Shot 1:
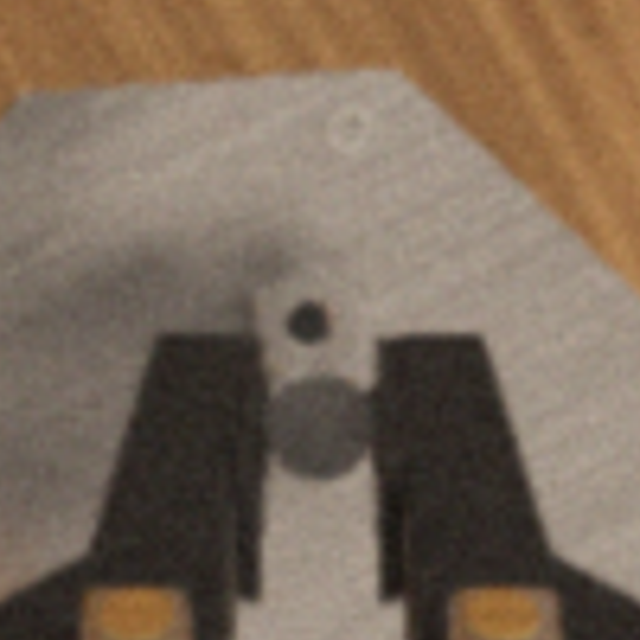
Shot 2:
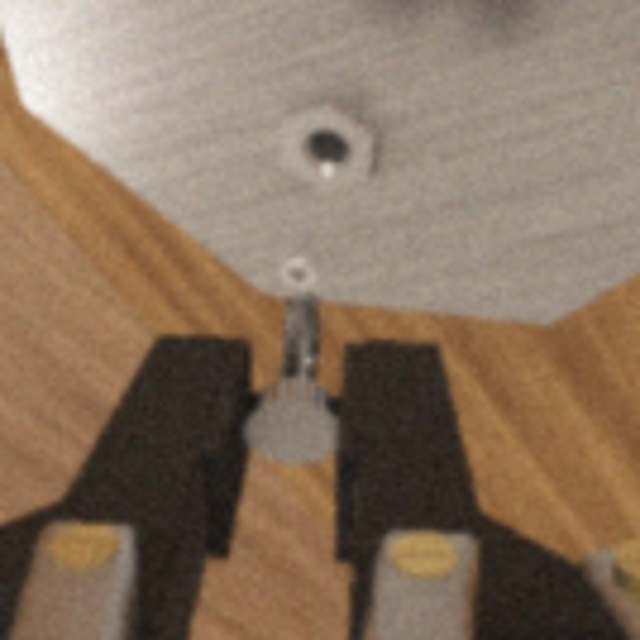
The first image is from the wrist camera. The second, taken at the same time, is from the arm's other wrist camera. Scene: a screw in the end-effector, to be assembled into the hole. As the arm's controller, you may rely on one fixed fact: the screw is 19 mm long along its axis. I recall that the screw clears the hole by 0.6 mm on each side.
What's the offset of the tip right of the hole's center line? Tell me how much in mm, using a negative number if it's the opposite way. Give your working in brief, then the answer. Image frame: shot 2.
Tip at [304, 304], hole at [327, 151]
Gap along the axis ≈ 28.4 mm
Pushed straight in, it lands at [359, 154]
Its miss has a component of 30.9 px right
Scale that way ≈ 7.99 px/mm
Offset = 30.9 / 7.99 = 3.9 mm
=> 3.9

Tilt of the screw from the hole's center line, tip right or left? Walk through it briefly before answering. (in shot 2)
Tip at [304, 304]
10 mm back along its center line: [298, 369]
If it were straight, that would be at [281, 368]
The difference has a component of 16.7 px right
At about 9.75 px/mm, that's 16.7 / 9.75 = 1.7 mm
Its rear end leans asin(1.7 / 10) = 10° that way, so its tip points left
=> Left

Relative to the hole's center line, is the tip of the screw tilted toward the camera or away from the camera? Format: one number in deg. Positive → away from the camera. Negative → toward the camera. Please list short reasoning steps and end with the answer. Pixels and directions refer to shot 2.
If it were straight, the screw would be seen about 45° from end-on
It's seen about 42° from end-on
Its rear end leans 45 - 42 = 3° toward the camera, so its tip points away from the camera
=> 3

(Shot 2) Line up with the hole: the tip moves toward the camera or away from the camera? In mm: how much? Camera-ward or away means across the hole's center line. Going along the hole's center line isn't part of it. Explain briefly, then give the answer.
Shot 2: tip at [304, 304], hole at [327, 151]
Shot 1: tip at [320, 379], hole at [310, 325]
Let g be the gap along the axis, d the offset away from shot 2's camera, and s the offset to the right in shot 2
s ≈ 3.9 mm
In shot 2 it looks 16.1 mm out along the axis: 0.61 g + 0.79 d - 0.02 s = 16.1
In shot 1 it looks 3.1 mm across the axis (down is positive): -0.89 d + 0.46 s = 3.1
Solving: g = 28.4 mm, d = -1.5 mm
=> Away, 1.5 mm
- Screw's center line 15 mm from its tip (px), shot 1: [320, 416]
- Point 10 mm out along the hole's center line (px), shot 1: [326, 340]
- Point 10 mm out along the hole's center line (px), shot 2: [308, 199]
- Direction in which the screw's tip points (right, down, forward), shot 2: [0.02, -0.72, 0.70]
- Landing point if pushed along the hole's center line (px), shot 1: [274, 328]

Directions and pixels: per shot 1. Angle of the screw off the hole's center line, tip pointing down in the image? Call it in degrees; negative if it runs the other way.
-1

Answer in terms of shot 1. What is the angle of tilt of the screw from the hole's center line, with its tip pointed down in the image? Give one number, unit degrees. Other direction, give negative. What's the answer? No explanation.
-1
